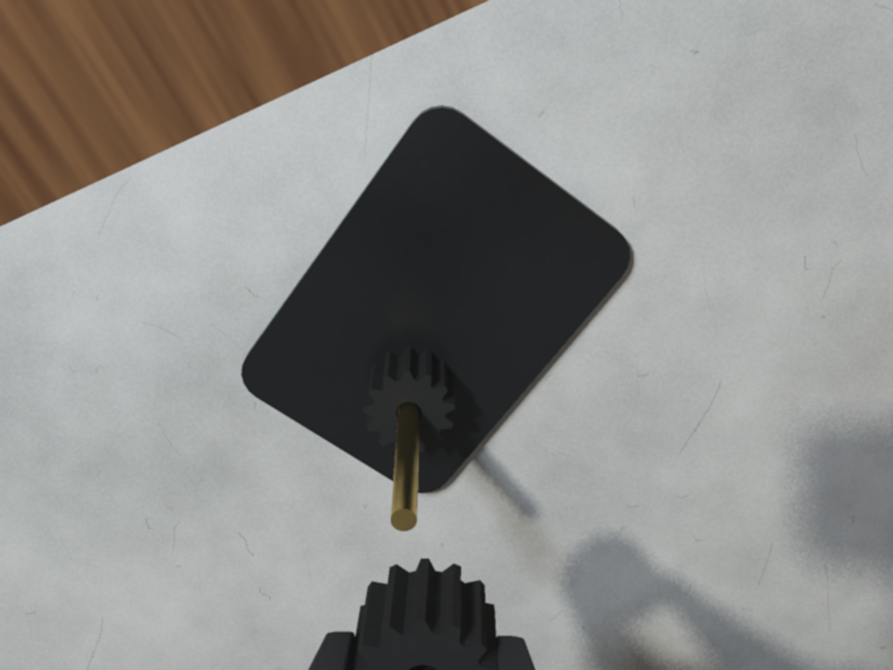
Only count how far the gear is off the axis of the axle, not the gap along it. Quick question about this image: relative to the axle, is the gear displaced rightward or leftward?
It's displaced rightward.

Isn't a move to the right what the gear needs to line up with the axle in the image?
No

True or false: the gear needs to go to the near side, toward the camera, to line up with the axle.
False

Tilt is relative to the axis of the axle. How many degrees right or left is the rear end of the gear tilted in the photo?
2° left.

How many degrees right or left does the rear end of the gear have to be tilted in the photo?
2° right.

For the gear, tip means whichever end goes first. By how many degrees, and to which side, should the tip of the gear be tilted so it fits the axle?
2° to the left
